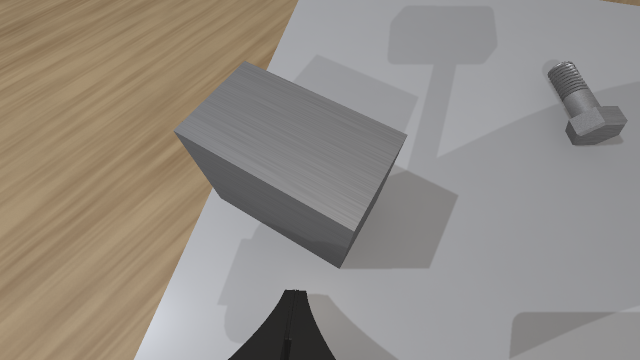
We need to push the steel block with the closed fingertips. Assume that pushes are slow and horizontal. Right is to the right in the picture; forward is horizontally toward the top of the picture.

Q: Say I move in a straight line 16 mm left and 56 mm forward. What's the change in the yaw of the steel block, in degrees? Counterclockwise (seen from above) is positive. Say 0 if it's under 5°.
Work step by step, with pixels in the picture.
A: The push goes from (295, 301) to (271, 195).
In the picture, it goes mostly up.
The center of mass is at (295, 172). Projected to the push's height, it's at (297, 192).
The push's line passes left of the center of mass.
Pushing up, left of the center of mass, turns it clockwise.
Answer: -16

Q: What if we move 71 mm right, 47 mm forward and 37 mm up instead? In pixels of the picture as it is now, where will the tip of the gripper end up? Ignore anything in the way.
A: (454, 180)

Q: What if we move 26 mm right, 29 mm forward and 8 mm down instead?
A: (345, 247)
